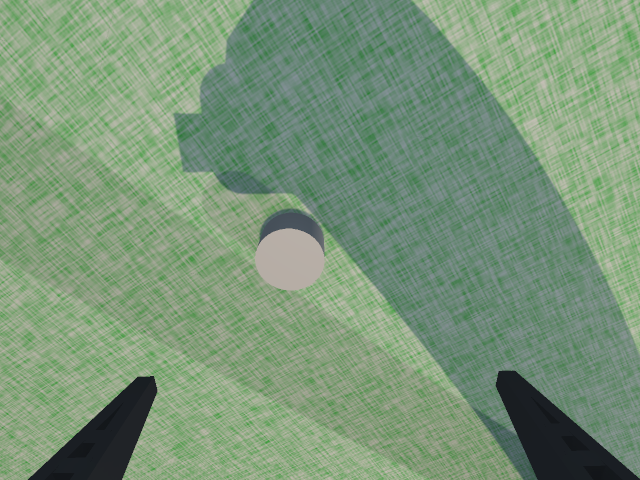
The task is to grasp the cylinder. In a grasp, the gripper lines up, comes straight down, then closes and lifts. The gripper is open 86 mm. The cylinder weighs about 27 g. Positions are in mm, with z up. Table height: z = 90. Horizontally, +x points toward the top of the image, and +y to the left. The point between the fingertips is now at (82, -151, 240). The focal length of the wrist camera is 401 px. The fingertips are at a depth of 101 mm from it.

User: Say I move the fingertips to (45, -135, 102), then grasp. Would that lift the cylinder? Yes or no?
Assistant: Yes
